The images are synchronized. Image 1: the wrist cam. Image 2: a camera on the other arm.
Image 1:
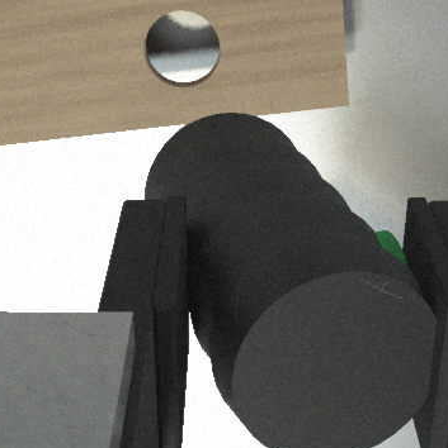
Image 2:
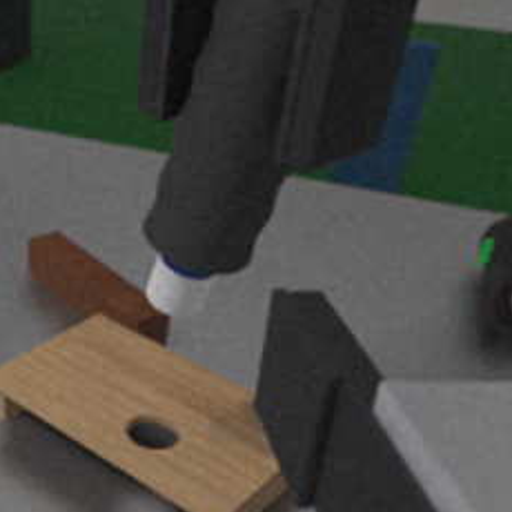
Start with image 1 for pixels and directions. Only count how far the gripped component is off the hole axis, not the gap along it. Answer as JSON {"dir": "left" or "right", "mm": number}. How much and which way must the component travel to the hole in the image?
{"dir": "left", "mm": 6}

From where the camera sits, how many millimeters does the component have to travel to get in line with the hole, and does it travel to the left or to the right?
6 mm, to the left

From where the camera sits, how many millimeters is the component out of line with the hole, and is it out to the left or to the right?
6 mm, to the right

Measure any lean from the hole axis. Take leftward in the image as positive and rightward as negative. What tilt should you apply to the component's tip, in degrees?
-13°

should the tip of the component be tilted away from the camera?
no

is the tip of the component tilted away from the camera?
yes

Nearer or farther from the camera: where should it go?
nearer

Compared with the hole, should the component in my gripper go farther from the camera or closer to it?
It should go closer to the camera.

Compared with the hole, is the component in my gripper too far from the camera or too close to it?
It's too far from the camera.
